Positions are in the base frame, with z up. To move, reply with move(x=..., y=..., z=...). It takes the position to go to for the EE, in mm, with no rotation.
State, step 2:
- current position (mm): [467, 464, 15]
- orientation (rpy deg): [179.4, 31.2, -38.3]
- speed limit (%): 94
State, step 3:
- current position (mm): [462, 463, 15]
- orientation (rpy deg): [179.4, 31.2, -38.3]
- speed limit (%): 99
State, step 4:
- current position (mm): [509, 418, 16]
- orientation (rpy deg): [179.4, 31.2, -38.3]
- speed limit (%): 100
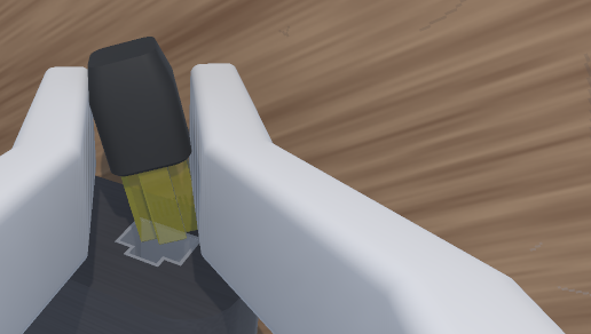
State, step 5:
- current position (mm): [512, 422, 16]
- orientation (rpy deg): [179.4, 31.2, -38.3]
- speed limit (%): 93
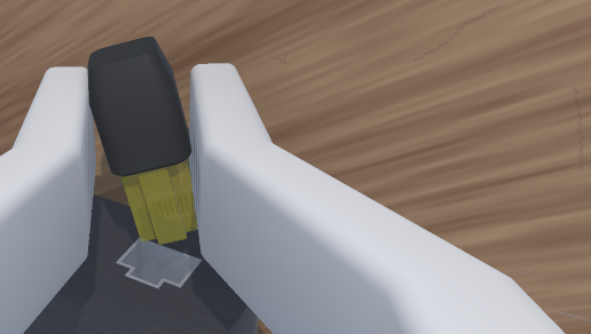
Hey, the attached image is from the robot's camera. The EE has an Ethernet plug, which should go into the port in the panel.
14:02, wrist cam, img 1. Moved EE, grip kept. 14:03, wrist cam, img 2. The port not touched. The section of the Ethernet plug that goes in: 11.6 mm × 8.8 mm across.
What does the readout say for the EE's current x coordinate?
512 mm
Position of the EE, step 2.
[467, 464, 15]
